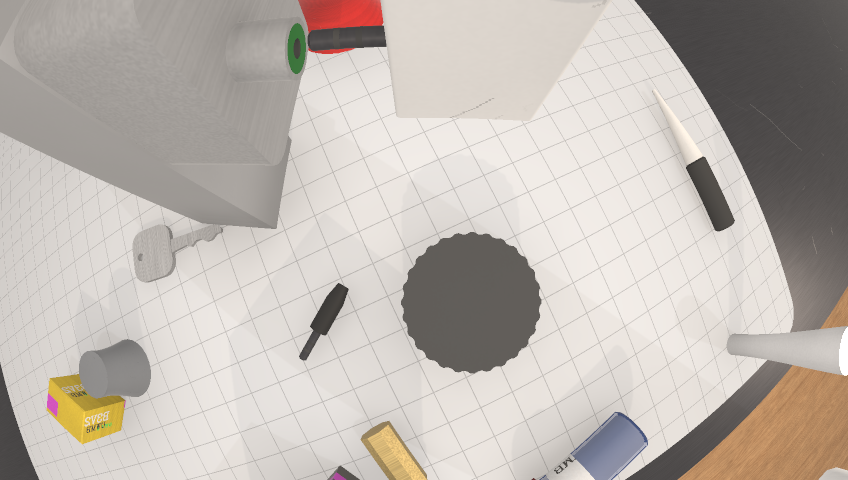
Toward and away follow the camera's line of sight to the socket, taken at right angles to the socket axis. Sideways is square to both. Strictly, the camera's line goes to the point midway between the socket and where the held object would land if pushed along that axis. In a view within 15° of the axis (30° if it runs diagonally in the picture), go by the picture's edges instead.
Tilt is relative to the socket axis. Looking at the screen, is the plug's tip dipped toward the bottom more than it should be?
Yes
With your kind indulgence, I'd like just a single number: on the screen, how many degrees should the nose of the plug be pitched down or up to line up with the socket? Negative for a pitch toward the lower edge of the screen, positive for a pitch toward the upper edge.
+4°
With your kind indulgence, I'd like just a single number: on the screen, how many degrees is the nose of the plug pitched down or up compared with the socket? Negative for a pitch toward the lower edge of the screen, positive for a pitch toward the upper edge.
-4°
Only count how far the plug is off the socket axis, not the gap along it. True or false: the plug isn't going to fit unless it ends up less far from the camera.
False
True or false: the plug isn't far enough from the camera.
True
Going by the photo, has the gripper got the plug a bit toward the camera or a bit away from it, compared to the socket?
A bit toward the camera, 4.1 mm.
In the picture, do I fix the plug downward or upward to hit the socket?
Fix it downward in the picture.
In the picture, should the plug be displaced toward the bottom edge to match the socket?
Yes
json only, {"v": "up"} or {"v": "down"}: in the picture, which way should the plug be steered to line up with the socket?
{"v": "down"}
